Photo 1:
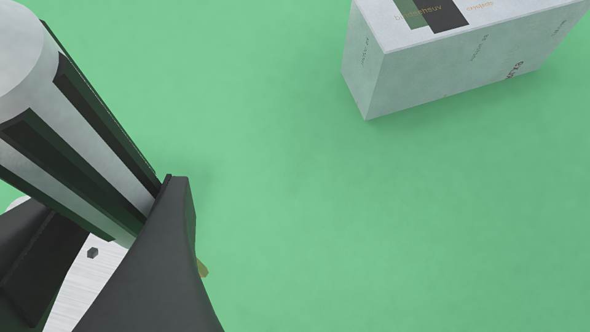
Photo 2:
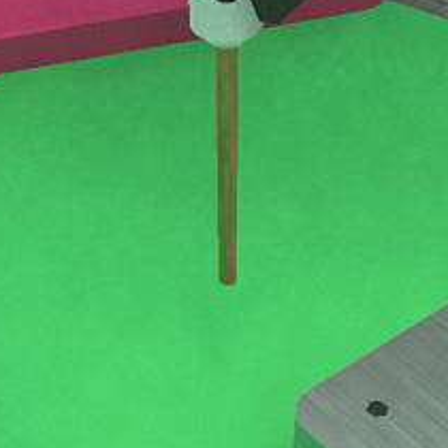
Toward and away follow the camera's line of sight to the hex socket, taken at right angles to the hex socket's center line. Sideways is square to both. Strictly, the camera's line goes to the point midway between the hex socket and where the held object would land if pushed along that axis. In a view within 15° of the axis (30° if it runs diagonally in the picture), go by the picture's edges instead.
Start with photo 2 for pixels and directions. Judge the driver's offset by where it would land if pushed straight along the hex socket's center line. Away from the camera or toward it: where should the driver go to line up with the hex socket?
Toward it

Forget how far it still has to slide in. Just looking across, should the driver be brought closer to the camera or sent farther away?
closer

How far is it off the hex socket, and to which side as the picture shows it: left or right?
26.4 mm to the left

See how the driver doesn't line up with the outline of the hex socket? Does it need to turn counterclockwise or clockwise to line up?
clockwise

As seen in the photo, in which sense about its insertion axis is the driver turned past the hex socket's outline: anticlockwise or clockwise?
anticlockwise

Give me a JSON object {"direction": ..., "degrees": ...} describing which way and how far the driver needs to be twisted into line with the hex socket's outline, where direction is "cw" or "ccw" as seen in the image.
{"direction": "cw", "degrees": 13.3}
